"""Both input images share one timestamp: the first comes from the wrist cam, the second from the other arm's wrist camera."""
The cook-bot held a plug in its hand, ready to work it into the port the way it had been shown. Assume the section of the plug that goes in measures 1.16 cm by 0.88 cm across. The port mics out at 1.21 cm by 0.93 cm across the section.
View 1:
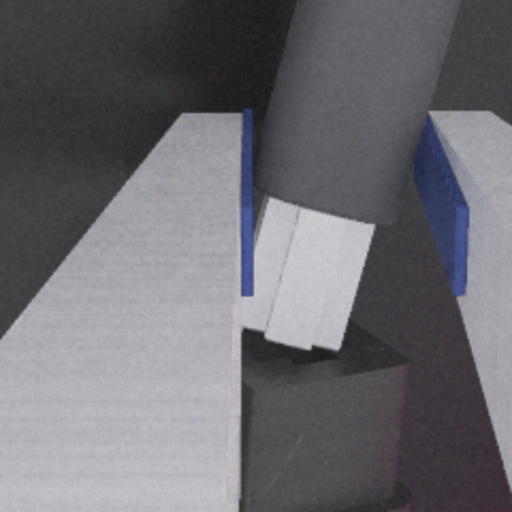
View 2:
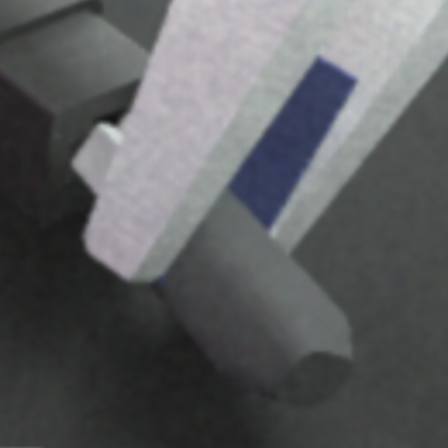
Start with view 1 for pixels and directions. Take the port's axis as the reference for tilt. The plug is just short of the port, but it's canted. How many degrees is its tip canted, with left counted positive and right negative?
+10°
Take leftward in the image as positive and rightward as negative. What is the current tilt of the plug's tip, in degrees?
10°
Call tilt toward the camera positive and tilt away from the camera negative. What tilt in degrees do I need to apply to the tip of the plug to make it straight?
-6°
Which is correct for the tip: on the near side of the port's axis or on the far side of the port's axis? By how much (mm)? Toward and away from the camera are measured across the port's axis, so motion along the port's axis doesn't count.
Near side, 0.3 mm
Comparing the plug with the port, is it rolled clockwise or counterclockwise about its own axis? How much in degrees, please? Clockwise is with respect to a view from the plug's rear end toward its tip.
Clockwise, 30°
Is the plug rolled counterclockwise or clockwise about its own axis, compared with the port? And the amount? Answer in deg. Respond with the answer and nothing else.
Clockwise, 30°
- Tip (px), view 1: (285, 329)
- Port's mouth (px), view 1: (289, 340)
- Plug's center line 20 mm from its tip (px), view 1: (333, 156)
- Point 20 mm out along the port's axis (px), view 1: (305, 167)
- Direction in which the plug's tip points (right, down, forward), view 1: [-0.26, 0.96, 0.14]
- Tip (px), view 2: (114, 151)
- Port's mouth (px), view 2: (103, 147)
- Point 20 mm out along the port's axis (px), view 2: (206, 228)
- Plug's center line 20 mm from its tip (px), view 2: (192, 240)
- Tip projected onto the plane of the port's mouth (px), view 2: (107, 146)
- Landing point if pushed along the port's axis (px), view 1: (284, 341)
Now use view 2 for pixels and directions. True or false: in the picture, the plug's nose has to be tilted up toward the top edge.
False
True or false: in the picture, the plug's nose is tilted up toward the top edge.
True
